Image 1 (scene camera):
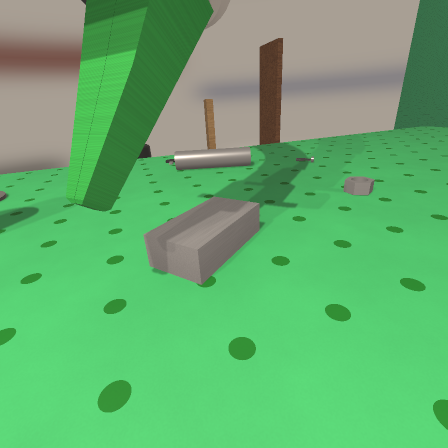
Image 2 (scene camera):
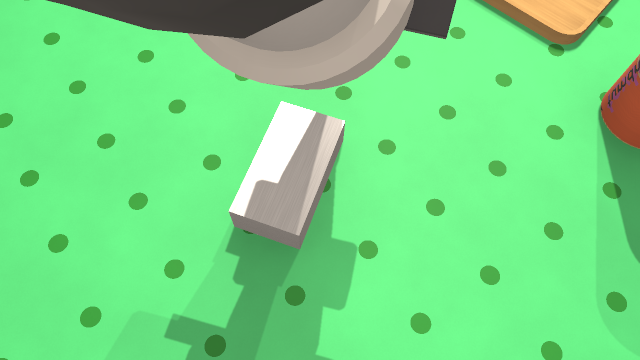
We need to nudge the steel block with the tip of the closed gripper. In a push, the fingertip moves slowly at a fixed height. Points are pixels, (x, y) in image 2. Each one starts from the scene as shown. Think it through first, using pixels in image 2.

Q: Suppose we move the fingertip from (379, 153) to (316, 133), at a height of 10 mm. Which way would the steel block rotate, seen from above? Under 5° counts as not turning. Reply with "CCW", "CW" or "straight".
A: Center of mass: (290, 173)
Looking along the push, its line passes 33 mm right of the center of mass.
Pushing on the right turns it counterclockwise.
Answer: CCW

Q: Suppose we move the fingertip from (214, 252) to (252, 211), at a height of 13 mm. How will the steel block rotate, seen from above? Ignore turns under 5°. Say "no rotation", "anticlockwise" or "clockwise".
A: Center of mass: (290, 173)
The line of the push goes through the center of mass.
That leaves almost no lever to turn it.
Answer: no rotation

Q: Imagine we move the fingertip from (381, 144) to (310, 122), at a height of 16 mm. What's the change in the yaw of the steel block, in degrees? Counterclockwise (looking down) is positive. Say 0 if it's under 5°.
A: Center of mass: (290, 173)
Looking along the push, its line passes 36 mm right of the center of mass.
Pushing on the right turns it counterclockwise.
Answer: 30

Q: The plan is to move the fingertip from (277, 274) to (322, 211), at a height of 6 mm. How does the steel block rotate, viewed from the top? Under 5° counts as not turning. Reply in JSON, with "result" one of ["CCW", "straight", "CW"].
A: Center of mass: (290, 173)
Looking along the push, its line passes 29 mm right of the center of mass.
Pushing on the right turns it counterclockwise.
Answer: {"result": "CCW"}

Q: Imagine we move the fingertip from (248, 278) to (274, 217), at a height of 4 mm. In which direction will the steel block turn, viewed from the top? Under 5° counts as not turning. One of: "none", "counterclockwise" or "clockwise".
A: Center of mass: (290, 173)
The line of the push goes through the center of mass.
That leaves almost no lever to turn it.
Answer: none
